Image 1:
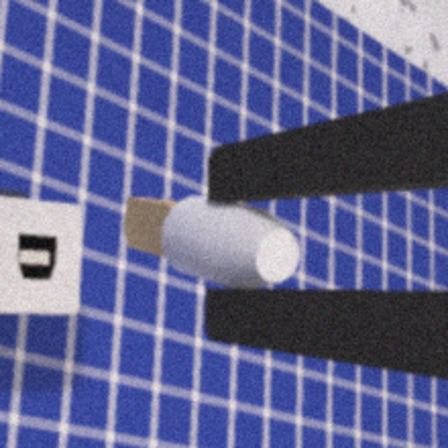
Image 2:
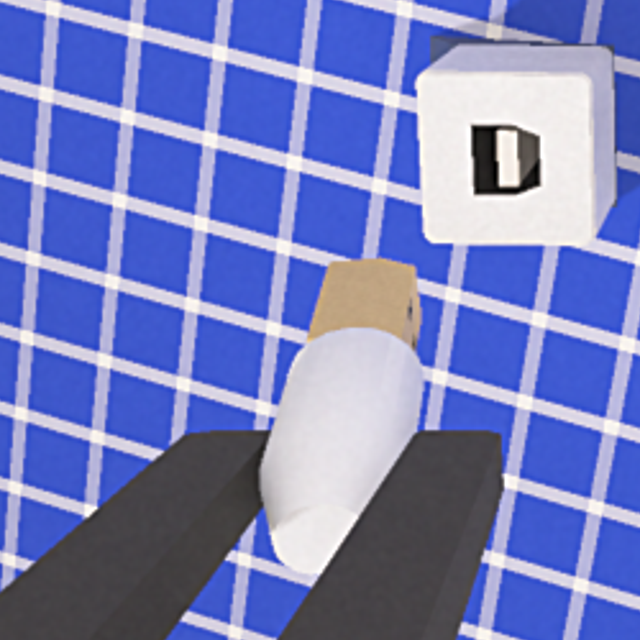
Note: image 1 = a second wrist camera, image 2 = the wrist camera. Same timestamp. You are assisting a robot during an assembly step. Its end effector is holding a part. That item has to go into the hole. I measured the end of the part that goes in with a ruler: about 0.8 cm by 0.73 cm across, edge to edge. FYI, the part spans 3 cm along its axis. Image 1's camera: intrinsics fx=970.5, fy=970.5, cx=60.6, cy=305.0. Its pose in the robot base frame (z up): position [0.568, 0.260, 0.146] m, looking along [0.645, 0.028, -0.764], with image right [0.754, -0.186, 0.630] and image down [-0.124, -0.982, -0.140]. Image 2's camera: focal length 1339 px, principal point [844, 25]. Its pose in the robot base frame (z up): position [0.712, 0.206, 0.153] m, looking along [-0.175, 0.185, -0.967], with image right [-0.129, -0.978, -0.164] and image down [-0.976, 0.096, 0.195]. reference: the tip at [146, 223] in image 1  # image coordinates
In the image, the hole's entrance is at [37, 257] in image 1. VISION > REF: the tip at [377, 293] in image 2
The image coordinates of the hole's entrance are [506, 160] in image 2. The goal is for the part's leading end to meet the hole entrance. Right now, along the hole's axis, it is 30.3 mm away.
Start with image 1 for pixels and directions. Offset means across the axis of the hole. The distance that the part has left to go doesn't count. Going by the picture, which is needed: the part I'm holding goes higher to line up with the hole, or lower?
lower

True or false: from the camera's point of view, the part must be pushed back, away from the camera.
True

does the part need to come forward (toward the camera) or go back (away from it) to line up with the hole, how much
back, 2.9 mm

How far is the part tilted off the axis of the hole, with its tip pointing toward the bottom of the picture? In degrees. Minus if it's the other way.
-10

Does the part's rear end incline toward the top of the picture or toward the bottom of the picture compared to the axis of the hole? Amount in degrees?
10 deg down

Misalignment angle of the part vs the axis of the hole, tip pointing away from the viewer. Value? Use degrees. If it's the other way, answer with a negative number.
13

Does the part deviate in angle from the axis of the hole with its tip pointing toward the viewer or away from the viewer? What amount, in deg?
13 deg away
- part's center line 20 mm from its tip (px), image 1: [227, 243]
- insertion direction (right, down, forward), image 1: [-0.63, -0.02, 0.77]
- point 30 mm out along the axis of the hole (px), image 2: [424, 258]
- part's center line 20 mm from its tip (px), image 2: [343, 441]
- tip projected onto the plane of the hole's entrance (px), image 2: [468, 188]
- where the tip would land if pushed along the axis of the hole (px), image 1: [22, 230]

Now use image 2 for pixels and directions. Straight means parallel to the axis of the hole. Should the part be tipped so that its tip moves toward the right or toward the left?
Its tip should move toward the right.

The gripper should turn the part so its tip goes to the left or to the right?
So the tip goes to the right.
